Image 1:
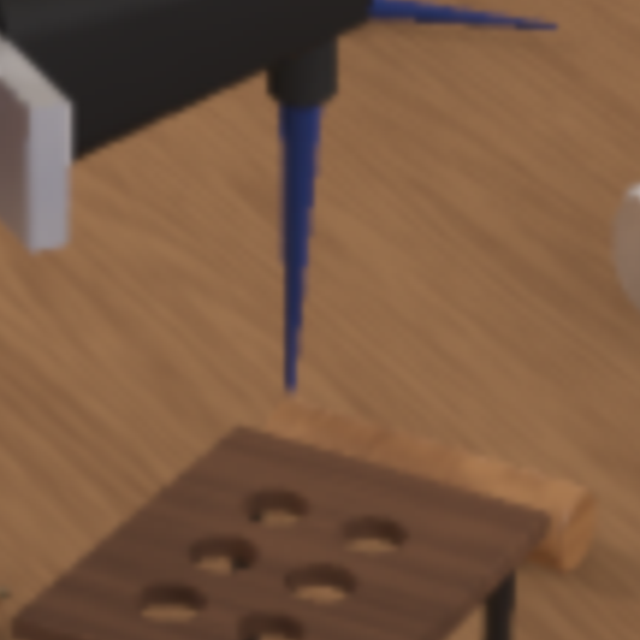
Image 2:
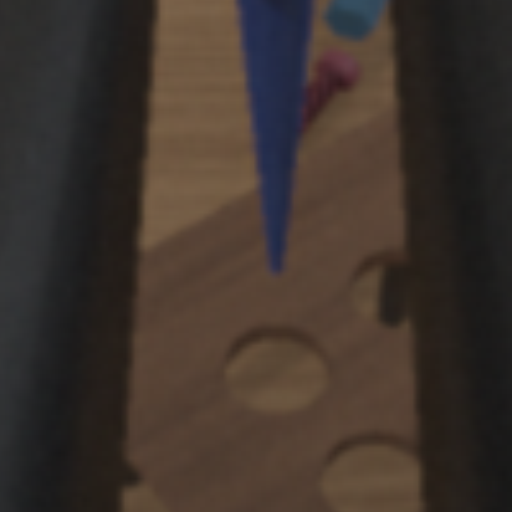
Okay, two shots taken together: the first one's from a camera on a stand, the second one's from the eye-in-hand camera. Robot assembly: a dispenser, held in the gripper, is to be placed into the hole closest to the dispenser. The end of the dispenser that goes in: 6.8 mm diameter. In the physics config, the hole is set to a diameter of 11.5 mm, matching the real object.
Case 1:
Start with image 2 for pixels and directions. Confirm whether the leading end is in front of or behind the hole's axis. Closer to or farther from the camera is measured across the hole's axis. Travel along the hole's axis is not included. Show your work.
Image 2: leading end at (276, 269), hole at (276, 367)
Image 1: leading end at (290, 391), hole at (275, 506)
Let g be the gap along the axis, d the offset away from image 2's camera, and s the offset to the right in image 2
s ≈ -0.1 mm
In image 2 it looks 10.3 mm out along the axis: 0.42 g + 0.91 d = 10.3
In image 1 it looks 18.3 mm out along the axis: 0.87 g + 0.22 d - 0.44 s = 18.3
Solving: g = 20.5 mm, d = 1.8 mm
Final answer: Behind
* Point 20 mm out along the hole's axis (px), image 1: (279, 396)
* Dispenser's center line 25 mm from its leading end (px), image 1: (295, 248)
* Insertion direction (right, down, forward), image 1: [-0.06, 0.88, 0.48]
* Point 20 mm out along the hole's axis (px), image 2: (277, 287)
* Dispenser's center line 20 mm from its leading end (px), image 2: (276, 165)
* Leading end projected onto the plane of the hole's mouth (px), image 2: (275, 353)
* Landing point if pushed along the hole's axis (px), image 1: (286, 504)
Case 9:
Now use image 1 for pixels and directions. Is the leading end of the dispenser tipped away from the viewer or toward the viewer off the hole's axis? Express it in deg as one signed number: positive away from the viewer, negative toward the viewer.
0
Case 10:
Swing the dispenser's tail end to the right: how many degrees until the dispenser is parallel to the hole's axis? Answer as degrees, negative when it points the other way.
0
